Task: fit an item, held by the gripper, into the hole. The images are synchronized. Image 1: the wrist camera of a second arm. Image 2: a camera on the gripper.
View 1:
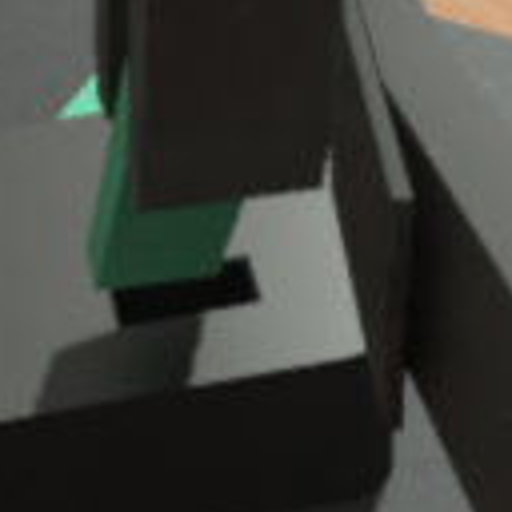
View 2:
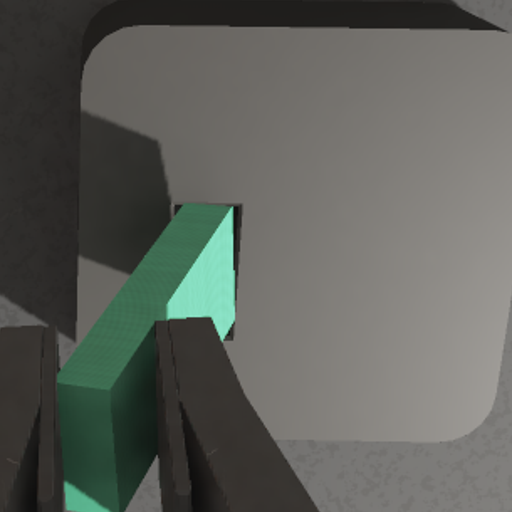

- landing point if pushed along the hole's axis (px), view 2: (206,248)
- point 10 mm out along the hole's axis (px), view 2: (208,294)
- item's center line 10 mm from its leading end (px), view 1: (160,229)
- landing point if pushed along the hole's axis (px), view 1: (156,294)
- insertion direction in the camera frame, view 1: [0.13, 0.81, 0.58]
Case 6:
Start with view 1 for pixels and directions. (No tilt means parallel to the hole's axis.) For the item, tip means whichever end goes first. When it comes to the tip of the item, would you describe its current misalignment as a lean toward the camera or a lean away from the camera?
Away
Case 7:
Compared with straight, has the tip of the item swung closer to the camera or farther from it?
farther
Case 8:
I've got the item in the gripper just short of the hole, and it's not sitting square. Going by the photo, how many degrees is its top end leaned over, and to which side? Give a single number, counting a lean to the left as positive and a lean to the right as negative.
-12°
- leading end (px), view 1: (151,261)
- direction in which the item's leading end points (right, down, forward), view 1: [-0.10, 0.56, 0.82]
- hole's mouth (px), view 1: (182,290)
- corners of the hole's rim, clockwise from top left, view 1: (108,281), (245,256), (258,300), (117,325)
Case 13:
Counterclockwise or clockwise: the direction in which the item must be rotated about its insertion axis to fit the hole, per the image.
clockwise
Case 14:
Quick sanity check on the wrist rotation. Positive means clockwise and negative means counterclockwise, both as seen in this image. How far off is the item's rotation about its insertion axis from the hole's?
-4°
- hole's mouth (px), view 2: (202,272)
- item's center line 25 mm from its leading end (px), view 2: (157,344)
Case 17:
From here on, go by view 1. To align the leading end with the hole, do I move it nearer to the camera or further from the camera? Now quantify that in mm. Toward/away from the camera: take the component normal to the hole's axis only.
0 mm
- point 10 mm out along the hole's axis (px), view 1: (176,242)
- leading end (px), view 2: (210,262)
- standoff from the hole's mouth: 7 mm
